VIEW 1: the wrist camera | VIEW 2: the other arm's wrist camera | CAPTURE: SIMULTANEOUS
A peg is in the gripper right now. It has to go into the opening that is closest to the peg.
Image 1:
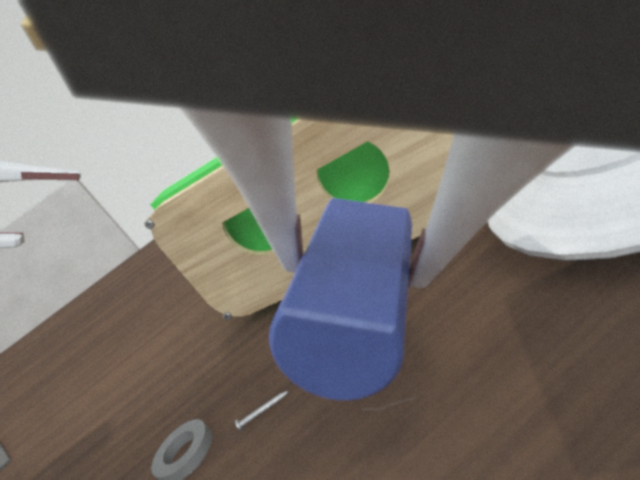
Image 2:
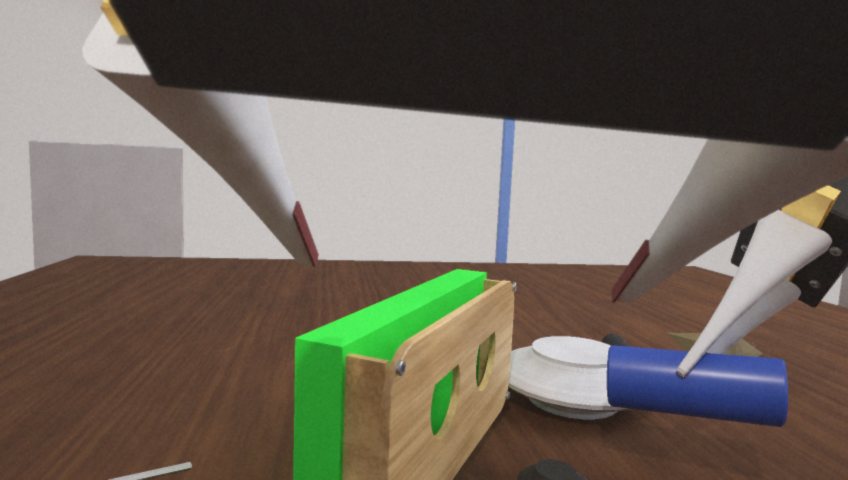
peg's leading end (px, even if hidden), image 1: (366, 225)
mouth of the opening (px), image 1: (352, 173)
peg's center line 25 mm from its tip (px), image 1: (358, 257)
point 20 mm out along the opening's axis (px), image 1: (349, 190)
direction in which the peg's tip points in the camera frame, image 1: [0.19, -0.44, 0.88]
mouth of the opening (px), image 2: (486, 357)
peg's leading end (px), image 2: (610, 372)
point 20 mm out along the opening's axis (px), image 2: (523, 363)
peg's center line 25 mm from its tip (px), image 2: (664, 377)
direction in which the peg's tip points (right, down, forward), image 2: [-0.91, 0.00, 0.42]
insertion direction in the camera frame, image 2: [-0.92, -0.09, 0.39]
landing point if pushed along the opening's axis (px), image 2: (491, 352)
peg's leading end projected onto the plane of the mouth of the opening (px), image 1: (372, 163)
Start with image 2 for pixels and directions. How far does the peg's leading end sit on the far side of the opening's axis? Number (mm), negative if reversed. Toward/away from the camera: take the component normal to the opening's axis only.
10.0
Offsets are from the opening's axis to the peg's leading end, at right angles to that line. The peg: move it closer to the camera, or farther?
Closer
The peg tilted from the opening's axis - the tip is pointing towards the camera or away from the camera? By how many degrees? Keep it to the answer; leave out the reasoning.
3° away
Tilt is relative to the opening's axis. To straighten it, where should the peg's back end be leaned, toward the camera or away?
It should be leaned away from the camera.
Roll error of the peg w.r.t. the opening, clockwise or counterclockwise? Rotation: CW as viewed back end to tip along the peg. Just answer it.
clockwise
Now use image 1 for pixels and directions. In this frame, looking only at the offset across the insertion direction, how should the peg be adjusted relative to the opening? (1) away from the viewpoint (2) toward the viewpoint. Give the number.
1
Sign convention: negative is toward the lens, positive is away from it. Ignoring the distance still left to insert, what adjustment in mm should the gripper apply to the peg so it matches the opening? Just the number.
6.1
